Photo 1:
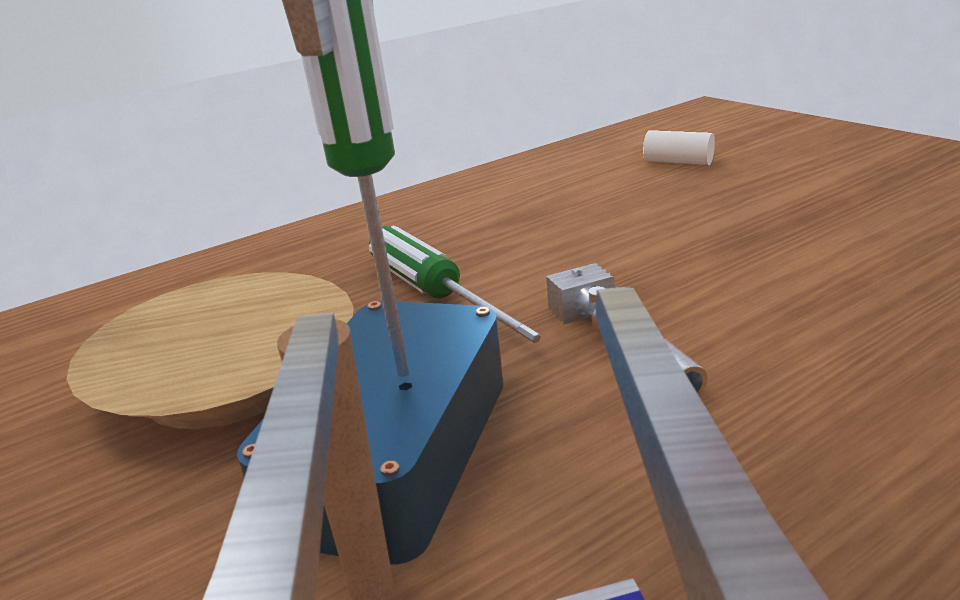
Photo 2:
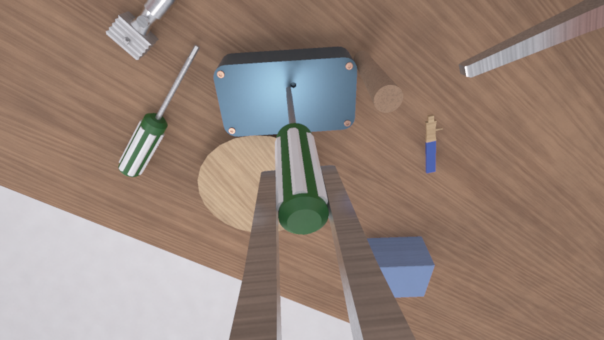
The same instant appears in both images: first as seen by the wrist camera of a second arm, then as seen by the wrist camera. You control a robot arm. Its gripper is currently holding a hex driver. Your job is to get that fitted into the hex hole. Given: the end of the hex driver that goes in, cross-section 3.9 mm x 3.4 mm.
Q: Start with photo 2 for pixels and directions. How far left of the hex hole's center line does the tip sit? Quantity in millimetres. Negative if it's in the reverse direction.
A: 3.4
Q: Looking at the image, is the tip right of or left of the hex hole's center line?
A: Left
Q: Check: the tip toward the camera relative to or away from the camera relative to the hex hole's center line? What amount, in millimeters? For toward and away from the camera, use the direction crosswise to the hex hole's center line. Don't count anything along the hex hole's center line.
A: Away, 1.9 mm
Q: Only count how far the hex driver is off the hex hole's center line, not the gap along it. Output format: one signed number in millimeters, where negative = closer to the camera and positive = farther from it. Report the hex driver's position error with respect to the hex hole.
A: 1.9
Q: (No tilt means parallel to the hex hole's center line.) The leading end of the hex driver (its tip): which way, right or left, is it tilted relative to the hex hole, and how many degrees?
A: Left, 2°
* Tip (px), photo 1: (403, 374)
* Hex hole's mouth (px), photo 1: (405, 386)
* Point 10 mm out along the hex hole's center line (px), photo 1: (400, 358)
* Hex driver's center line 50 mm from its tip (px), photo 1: (374, 225)
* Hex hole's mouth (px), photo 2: (293, 85)
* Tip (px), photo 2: (288, 89)
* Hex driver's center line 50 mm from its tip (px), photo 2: (292, 121)
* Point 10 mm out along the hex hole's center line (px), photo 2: (293, 90)
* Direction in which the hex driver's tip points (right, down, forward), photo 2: [-0.08, -0.57, 0.82]
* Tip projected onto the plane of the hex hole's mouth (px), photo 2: (288, 87)
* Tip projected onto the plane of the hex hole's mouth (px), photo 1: (404, 379)
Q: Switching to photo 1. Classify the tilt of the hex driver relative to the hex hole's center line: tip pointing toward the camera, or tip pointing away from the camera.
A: Away
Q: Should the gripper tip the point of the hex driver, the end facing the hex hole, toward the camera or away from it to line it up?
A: Toward the camera
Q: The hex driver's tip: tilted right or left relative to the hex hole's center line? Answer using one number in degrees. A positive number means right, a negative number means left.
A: 1
